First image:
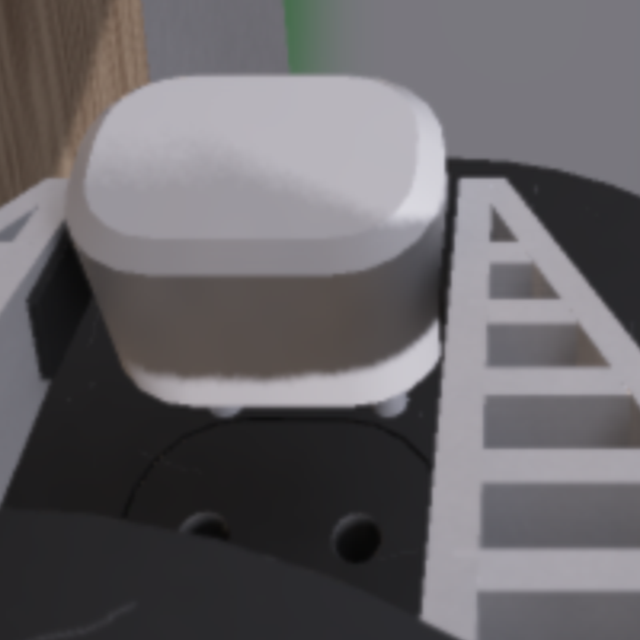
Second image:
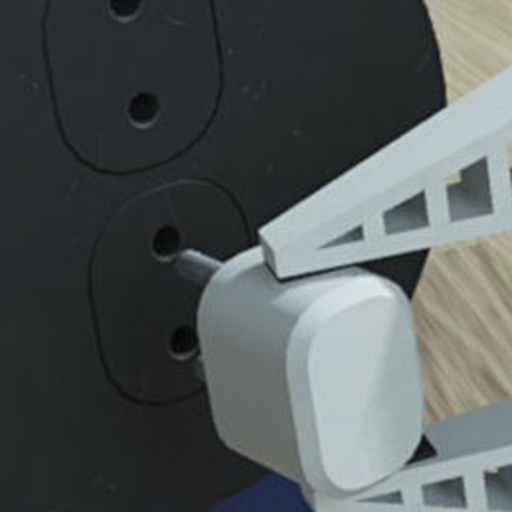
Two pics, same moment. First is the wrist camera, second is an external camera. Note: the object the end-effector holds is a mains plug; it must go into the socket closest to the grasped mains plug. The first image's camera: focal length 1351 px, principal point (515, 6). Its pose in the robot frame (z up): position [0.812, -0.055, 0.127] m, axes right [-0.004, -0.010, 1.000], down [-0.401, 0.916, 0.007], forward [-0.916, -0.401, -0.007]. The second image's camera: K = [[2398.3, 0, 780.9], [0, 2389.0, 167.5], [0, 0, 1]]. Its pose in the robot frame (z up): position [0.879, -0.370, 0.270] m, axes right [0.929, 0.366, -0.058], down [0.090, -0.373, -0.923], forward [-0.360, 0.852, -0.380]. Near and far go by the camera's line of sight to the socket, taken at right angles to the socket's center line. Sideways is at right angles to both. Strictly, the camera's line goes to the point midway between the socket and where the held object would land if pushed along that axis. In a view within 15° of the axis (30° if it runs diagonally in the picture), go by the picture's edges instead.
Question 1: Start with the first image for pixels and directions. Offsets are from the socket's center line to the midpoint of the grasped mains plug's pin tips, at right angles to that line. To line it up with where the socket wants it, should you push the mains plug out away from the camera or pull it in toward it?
Pull in
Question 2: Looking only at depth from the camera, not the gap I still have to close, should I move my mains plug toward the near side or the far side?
Toward the near side.
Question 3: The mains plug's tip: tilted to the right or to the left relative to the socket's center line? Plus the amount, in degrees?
0°
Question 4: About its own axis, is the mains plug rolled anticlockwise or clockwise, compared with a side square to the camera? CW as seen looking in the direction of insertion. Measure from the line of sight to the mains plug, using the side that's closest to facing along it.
clockwise
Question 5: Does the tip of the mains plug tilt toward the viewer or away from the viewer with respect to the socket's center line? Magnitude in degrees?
0°
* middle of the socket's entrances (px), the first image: (280, 538)
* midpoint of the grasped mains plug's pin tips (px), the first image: (308, 402)
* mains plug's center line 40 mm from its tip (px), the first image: (263, 195)
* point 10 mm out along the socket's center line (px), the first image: (269, 501)
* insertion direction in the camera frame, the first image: [0.00, 0.71, 0.70]
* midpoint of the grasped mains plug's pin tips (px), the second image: (194, 314)
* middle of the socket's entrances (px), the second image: (176, 292)
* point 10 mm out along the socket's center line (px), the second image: (209, 307)
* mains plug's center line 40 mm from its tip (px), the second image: (341, 381)
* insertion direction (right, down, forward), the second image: [-0.73, -0.22, 0.65]
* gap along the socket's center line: 19 mm
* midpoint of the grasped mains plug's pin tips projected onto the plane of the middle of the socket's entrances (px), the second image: (131, 285)
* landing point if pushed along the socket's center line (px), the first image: (324, 475)
